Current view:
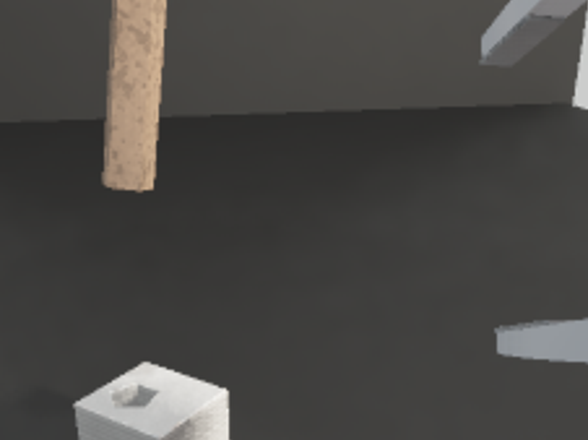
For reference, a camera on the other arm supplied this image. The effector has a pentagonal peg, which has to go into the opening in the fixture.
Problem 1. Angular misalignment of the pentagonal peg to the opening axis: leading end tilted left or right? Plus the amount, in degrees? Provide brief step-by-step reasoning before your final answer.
Leading end at (127, 186)
50 mm back along its center line: (135, 53)
If it were straight, that would be at (114, 53)
The difference has a component of 20.8 px right
At about 2.75 px/mm, that's 20.8 / 2.75 = 7.6 mm
Its top leans asin(7.6 / 50) = 9° that way, so its leading end points left
Answer: left, 9°
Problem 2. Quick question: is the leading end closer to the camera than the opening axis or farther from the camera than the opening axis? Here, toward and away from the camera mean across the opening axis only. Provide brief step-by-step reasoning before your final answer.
Leading end at (127, 186), opening at (133, 395)
Gap along the axis ≈ 87.6 mm
Pushed straight in, it lands at (145, 380)
Its miss has a component of 13.7 px farther from the camera
Scale that way ≈ 1.15 px/mm
Offset = 13.7 / 1.15 = 11.9 mm
Answer: farther
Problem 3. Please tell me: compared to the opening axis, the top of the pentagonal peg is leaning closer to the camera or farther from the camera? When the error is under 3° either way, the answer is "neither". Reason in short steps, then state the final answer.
If it were straight, the pentagonal peg would be seen about 75° from end-on
It's seen about 83° from end-on
Its top leans 83 - 75 = 8° farther from the camera, so its leading end points closer to the camera
Answer: farther
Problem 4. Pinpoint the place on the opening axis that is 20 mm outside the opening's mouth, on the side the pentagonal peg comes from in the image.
(128, 354)
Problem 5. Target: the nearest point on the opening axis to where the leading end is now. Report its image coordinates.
(112, 195)
